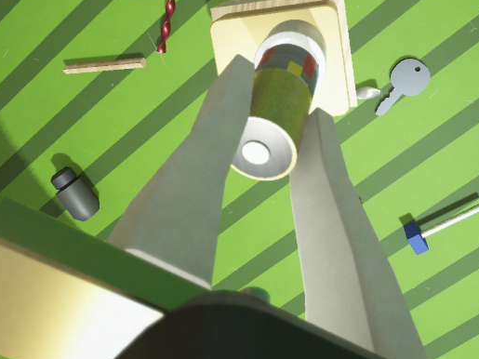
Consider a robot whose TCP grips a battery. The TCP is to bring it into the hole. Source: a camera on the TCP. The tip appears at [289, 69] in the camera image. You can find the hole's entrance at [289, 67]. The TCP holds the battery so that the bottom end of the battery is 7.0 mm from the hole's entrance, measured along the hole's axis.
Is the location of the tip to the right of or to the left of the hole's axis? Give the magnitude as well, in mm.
0.4 mm right
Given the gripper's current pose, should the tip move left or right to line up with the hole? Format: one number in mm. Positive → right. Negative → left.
-0.4
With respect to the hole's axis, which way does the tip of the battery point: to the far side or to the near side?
Near side
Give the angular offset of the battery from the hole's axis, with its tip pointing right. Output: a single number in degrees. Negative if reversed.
2
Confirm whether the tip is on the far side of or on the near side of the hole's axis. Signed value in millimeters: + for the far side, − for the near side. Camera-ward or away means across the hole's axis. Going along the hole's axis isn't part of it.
-1.0
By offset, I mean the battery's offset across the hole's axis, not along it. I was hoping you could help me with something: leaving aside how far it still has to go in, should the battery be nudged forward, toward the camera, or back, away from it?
back
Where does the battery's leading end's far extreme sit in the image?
[281, 92]
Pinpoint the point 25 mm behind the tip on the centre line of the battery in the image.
[275, 104]
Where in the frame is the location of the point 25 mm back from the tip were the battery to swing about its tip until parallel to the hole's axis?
[282, 89]
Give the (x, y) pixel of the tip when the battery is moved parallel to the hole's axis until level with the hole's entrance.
[290, 65]
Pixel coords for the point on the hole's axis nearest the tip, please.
[287, 71]
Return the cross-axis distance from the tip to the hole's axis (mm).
1.1
